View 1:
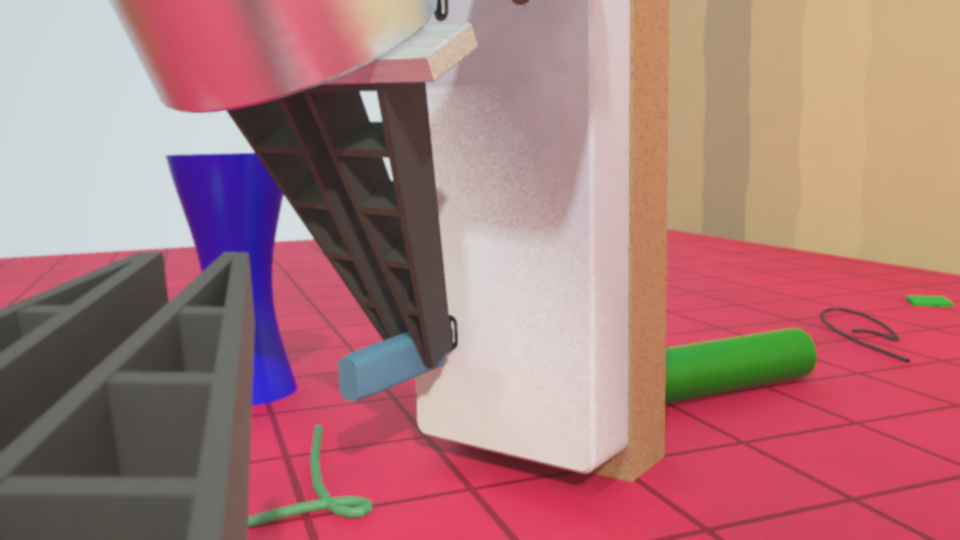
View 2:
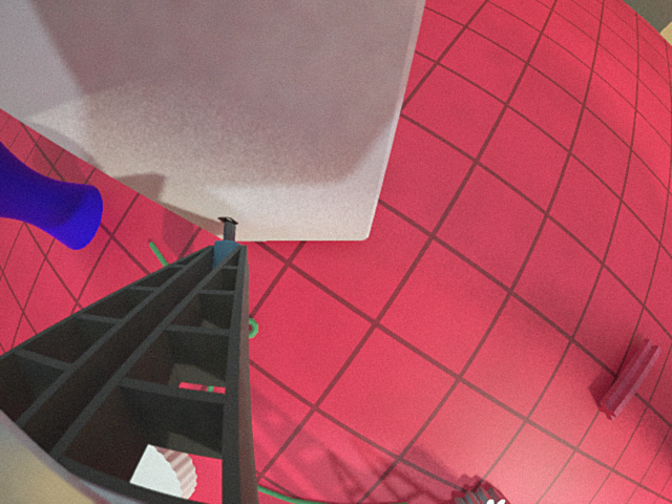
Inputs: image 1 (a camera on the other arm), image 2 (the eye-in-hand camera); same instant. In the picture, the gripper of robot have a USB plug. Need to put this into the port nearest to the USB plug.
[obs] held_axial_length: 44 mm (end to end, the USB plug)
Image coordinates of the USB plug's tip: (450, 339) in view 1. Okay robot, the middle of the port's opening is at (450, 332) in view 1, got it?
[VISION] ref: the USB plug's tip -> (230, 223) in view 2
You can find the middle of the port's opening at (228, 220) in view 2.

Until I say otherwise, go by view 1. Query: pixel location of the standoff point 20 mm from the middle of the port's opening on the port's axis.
(409, 345)
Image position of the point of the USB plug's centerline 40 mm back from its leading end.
(358, 375)
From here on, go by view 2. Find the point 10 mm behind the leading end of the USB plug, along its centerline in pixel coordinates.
(228, 251)
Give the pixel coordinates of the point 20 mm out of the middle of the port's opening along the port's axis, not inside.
(224, 278)
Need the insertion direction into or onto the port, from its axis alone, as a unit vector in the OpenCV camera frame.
[0.01, -0.99, 0.16]
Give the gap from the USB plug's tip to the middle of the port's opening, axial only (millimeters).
0.4 mm
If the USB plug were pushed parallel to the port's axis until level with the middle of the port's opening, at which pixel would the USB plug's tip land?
(230, 222)
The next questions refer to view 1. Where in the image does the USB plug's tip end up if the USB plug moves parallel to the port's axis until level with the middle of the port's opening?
(451, 338)
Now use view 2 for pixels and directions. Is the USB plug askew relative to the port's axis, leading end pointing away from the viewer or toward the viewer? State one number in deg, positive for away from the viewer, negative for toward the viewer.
-3.4
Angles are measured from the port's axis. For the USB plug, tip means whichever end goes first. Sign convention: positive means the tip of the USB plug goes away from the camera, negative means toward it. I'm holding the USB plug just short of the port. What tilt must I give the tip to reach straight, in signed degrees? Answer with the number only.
3.4
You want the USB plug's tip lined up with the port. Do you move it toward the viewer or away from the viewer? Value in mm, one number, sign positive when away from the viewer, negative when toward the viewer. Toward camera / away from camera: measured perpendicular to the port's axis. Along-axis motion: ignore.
-1.9
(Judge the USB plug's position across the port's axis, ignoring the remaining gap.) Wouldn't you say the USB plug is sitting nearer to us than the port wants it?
No
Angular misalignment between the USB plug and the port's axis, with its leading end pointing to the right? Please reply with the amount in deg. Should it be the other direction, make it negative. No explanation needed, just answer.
+0.2
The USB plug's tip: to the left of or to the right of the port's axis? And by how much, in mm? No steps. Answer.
Right, 0.8 mm
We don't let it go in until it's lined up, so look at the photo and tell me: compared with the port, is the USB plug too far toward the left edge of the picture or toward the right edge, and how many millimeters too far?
Toward the right edge, 0.8 mm
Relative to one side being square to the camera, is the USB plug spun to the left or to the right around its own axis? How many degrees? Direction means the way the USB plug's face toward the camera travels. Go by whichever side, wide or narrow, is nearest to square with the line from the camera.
Left, 19.5°
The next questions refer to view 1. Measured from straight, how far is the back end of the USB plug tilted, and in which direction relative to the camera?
2.5°, away from the camera
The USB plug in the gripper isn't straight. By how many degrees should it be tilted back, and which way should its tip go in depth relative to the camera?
2.5°, tip away from the camera
